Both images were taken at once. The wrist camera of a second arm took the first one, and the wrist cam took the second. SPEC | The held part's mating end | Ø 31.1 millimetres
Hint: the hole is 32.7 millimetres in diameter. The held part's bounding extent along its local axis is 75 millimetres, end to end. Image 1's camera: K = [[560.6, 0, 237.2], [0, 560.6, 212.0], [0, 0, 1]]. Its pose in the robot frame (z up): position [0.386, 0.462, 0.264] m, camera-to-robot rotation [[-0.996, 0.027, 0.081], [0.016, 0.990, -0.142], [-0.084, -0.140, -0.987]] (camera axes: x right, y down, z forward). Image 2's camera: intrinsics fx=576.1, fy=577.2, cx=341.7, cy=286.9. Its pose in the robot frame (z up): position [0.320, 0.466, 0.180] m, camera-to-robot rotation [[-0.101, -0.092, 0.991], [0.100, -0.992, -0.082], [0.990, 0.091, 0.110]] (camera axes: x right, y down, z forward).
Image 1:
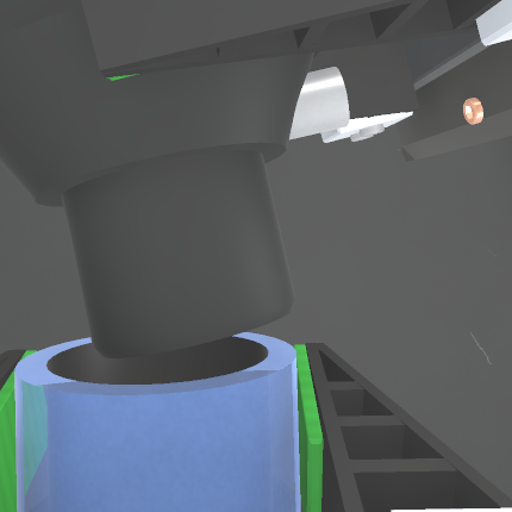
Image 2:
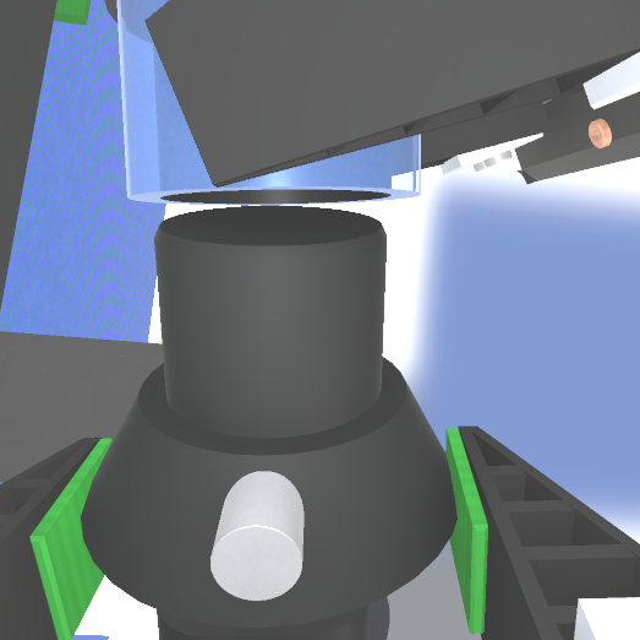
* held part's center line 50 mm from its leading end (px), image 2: (278, 531)
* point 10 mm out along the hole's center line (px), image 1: (159, 287)
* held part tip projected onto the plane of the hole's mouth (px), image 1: (198, 352)
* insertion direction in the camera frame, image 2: [-0.02, -1.00, -0.09]
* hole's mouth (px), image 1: (160, 354)
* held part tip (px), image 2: (273, 222)
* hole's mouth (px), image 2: (278, 198)

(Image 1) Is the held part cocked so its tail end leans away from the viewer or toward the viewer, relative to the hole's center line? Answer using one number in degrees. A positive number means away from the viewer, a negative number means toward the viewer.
3
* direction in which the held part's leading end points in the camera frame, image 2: [0.02, -0.96, -0.29]

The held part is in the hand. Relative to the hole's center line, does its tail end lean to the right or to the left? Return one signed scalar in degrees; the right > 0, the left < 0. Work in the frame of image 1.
-11

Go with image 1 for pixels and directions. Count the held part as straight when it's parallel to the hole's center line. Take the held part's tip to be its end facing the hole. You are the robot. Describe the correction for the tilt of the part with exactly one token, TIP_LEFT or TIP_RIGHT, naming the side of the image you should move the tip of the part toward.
TIP_LEFT
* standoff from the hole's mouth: 3.6 mm
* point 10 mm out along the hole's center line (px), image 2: (280, 267)
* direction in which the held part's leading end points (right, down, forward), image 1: [0.22, 0.97, -0.05]
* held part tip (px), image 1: (197, 329)
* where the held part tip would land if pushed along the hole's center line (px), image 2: (272, 195)

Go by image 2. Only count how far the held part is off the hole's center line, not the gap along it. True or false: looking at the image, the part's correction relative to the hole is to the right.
True

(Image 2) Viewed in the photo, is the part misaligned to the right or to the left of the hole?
Left
